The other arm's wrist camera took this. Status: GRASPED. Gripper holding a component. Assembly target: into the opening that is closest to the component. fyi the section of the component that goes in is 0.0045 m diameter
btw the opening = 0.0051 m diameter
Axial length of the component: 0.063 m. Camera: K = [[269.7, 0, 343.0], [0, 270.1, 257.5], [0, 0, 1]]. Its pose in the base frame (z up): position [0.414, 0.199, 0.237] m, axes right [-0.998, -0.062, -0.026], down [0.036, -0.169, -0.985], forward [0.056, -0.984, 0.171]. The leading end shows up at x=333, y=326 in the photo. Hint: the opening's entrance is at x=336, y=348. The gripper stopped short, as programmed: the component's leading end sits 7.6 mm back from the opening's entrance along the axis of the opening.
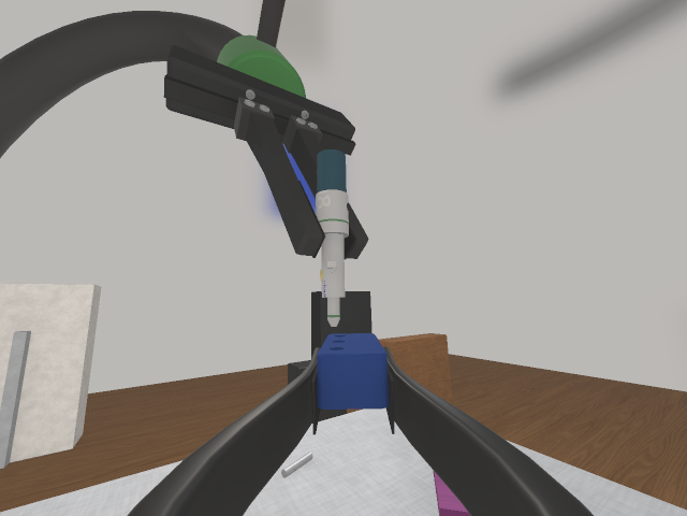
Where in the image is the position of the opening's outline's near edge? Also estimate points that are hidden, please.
x=336, y=350
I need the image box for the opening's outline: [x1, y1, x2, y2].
[329, 347, 344, 350]
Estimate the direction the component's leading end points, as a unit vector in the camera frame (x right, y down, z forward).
[0.02, 0.99, -0.14]
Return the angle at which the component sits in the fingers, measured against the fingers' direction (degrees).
37.9 deg
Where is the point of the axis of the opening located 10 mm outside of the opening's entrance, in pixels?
x=336, y=319
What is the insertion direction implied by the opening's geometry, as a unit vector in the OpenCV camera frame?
[0.02, 0.99, -0.14]
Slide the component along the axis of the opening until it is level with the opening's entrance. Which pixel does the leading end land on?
x=334, y=349
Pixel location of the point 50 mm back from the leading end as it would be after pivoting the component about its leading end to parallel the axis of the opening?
x=331, y=189
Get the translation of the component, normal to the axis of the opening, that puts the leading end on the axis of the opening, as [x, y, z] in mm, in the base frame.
[-0.9, -0.6, 0.0]
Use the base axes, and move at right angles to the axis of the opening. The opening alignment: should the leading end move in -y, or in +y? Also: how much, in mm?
-y, 1 mm
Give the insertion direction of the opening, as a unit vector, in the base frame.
[0.01, -0.03, -1.00]
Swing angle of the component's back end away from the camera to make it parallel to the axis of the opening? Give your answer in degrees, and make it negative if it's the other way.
0.0
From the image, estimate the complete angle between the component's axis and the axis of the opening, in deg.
0.0 deg
